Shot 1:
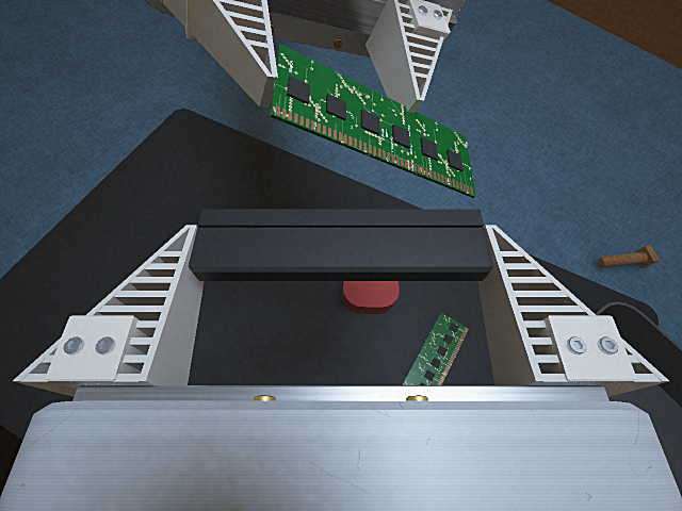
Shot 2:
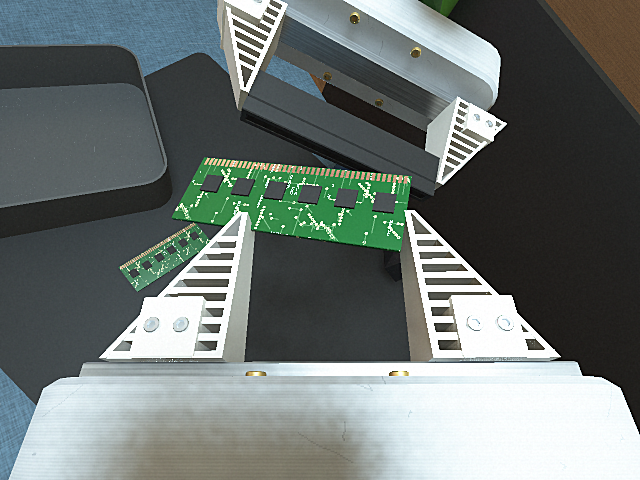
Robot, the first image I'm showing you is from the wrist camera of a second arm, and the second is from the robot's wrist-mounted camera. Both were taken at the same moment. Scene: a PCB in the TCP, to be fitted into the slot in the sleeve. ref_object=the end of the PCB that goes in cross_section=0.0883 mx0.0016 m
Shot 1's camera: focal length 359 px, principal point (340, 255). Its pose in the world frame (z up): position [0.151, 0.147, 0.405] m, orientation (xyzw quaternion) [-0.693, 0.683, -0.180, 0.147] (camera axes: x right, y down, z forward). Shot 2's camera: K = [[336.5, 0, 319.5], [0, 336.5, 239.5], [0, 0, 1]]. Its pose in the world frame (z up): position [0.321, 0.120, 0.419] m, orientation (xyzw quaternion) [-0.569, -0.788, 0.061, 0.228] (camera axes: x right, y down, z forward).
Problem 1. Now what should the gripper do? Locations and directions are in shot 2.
Tilt the PCB's back end 6° to the far side, pivoting on its leading end. Twist it 29° clockwise, as seen from its back end. Move the PCB 1.5 cm right and 1.1 cm to the far side. Then guide it straight in.

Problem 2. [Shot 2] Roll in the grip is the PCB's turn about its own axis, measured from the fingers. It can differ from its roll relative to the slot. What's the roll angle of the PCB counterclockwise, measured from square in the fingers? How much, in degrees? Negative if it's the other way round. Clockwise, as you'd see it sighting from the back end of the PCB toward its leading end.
7
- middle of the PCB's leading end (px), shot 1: (387, 162)
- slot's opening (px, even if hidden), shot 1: (341, 216)
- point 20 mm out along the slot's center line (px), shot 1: (341, 173)
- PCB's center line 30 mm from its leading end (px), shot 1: (384, 101)
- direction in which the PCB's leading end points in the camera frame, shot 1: [-0.01, 0.91, -0.41]
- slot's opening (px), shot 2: (340, 159)
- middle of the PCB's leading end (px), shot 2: (300, 167)
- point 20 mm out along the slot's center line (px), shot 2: (329, 196)
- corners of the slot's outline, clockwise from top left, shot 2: (247, 114), (425, 196), (420, 198), (246, 119)
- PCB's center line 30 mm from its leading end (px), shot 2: (278, 228)
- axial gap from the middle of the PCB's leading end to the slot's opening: 1.8 cm
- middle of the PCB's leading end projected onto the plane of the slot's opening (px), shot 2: (312, 133)
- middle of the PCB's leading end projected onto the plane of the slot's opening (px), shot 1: (391, 201)

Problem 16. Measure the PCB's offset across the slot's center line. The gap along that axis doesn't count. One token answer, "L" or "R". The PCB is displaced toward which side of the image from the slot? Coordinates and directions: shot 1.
R
